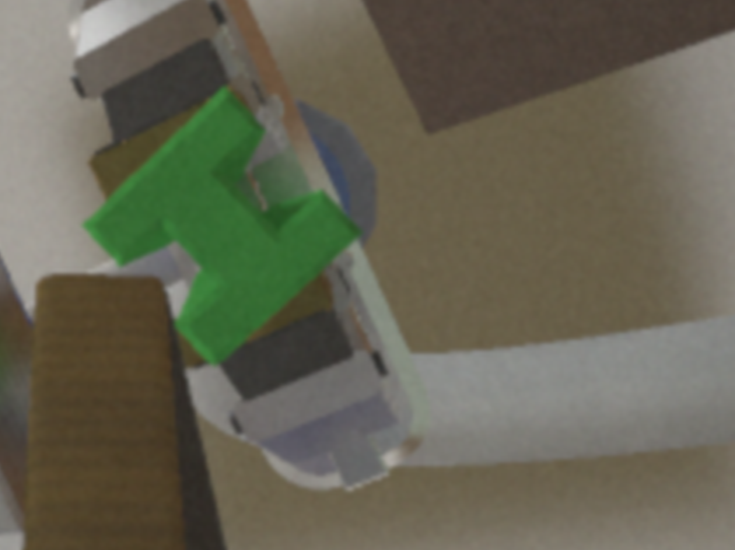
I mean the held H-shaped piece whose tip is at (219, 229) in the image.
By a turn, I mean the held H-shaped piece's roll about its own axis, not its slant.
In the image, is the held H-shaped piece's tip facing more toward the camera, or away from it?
toward
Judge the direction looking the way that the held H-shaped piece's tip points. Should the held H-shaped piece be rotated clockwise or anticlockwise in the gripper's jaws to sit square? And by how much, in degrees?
anticlockwise, 18 degrees
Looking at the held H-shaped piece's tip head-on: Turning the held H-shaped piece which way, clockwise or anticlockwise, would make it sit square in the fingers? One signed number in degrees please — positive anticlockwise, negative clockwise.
-18
